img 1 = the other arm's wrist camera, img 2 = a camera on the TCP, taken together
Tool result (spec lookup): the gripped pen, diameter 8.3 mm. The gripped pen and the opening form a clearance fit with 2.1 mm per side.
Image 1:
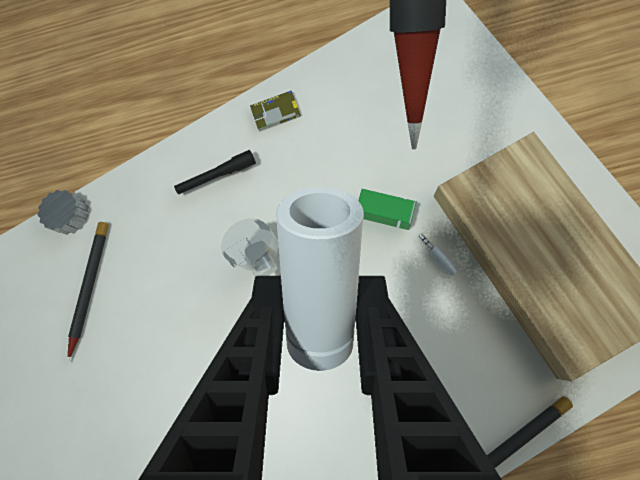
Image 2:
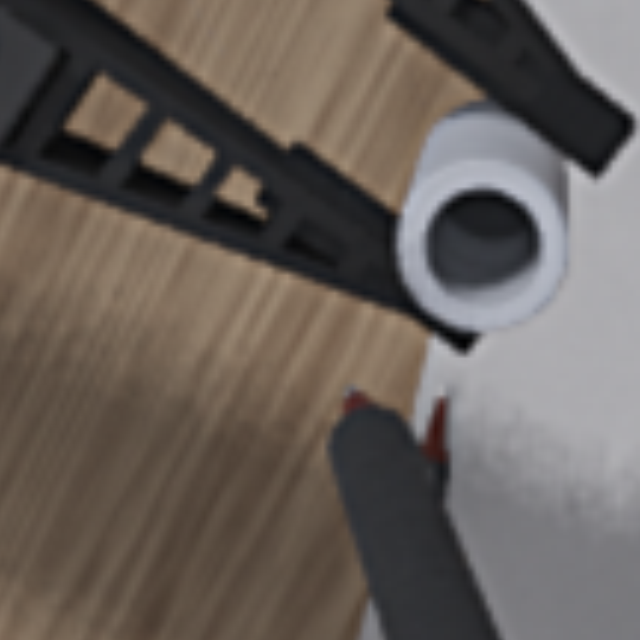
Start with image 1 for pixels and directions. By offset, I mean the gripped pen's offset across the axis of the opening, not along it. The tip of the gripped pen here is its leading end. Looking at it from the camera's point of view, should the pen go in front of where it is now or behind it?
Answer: behind

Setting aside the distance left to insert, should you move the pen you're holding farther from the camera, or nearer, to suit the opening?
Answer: Farther

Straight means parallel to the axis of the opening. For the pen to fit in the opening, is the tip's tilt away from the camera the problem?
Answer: No

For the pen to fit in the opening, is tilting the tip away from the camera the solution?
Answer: Yes

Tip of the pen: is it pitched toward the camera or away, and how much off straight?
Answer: Toward, 9°

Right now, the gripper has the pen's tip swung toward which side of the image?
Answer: Right

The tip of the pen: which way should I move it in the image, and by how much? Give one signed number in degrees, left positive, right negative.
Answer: 6°

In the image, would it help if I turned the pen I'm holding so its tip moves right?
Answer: No

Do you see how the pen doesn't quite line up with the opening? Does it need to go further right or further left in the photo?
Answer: It needs to go further left.
